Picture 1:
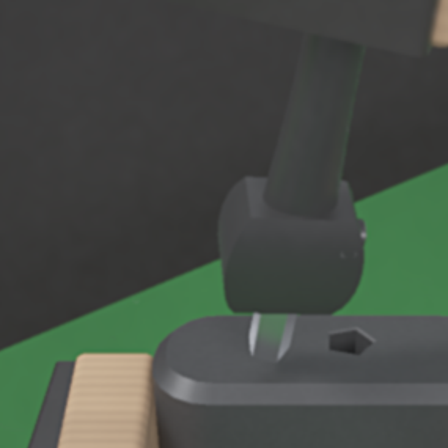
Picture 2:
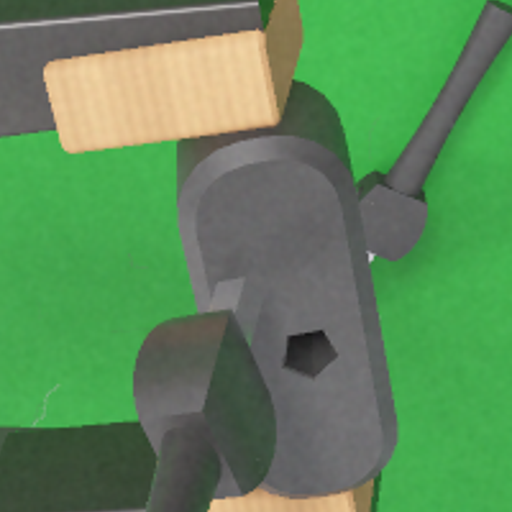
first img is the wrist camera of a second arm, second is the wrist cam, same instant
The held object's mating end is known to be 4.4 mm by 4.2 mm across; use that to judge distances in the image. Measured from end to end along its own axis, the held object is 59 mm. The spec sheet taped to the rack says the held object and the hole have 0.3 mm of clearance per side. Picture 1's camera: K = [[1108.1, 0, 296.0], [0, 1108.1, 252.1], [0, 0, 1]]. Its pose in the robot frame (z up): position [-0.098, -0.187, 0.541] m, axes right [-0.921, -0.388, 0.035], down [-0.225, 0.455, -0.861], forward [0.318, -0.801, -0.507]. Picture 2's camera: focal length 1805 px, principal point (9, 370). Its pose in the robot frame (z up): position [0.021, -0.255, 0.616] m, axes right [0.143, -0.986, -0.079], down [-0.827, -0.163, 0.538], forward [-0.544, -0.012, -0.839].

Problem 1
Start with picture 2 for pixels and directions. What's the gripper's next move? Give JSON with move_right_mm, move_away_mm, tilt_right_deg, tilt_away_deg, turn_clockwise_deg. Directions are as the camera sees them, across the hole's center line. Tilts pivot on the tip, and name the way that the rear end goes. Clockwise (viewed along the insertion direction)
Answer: {"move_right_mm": 6.0, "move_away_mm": 8.6, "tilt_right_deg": 13, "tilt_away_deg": -11, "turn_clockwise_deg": 8}
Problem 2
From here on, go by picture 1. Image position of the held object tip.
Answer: (267, 347)
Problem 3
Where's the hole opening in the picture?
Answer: (349, 340)
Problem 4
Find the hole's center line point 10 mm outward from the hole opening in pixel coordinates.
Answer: (351, 264)
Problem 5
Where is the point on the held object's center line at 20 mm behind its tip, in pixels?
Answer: (297, 211)
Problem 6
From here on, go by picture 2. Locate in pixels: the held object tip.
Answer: (238, 294)
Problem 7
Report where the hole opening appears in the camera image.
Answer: (310, 354)
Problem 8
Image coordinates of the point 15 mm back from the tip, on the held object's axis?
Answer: (206, 404)
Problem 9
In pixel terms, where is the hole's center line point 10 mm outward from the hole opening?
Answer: (317, 409)
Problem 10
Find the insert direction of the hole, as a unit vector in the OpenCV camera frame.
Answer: [0.08, -0.51, 0.86]
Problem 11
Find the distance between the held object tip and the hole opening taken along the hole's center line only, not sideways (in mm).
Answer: 2.6 mm
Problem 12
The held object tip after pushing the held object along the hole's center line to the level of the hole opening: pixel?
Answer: (237, 281)
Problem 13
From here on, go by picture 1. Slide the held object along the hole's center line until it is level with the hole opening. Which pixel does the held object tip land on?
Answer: (267, 367)
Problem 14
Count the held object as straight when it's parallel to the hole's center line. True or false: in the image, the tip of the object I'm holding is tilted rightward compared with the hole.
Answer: False
